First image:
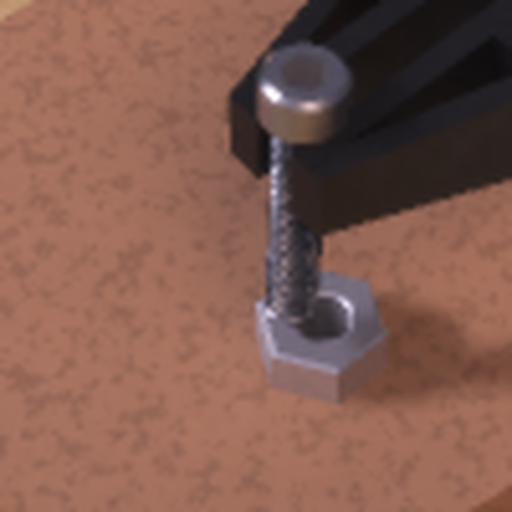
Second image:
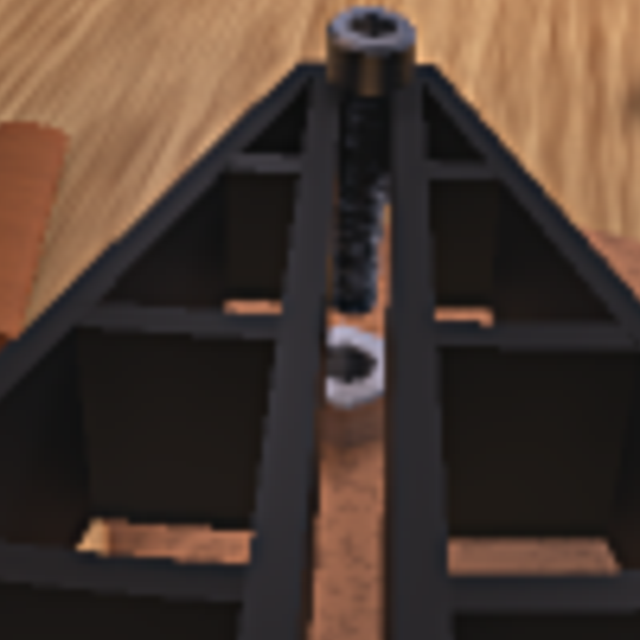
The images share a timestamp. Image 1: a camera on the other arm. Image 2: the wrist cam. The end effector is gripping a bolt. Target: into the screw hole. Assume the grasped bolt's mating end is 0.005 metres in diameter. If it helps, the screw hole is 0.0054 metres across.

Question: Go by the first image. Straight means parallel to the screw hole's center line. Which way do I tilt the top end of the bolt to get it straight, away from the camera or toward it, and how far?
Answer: Toward the camera, 3 degrees
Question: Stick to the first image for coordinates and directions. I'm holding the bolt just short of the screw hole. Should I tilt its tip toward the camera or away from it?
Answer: Away from the camera.
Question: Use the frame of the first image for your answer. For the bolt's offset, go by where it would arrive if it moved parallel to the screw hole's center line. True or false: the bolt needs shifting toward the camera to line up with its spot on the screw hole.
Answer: False
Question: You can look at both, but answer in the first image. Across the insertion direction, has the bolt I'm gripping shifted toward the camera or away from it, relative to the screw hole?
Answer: It has shifted toward the camera.
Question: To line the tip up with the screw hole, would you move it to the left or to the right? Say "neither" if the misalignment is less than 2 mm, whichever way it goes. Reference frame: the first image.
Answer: Right
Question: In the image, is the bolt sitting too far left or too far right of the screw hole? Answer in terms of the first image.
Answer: Left
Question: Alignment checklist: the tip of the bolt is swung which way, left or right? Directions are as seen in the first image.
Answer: left
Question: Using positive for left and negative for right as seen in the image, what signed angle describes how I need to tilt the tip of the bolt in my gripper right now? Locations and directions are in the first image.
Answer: -2°
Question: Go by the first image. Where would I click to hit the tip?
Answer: (291, 305)
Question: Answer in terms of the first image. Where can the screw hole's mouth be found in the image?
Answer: (321, 316)
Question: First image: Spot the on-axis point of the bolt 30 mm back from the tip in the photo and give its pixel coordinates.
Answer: (304, 80)
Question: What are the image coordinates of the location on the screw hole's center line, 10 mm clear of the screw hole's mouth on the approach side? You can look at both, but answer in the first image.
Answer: (324, 253)
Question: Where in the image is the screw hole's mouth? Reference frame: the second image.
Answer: (345, 362)
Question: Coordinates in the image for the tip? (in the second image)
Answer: (351, 302)
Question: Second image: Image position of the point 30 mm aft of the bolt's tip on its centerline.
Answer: (372, 34)
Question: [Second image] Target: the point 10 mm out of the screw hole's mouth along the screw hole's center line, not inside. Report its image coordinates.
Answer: (349, 280)
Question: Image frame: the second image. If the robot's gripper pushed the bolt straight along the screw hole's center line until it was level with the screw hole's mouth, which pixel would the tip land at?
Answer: (350, 339)
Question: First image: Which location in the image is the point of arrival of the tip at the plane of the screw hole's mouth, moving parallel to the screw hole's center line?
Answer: (290, 334)
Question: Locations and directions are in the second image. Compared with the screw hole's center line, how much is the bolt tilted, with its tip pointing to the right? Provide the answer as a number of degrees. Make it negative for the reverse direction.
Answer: -1
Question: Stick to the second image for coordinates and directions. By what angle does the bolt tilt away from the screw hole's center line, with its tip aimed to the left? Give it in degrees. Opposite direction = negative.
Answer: 1
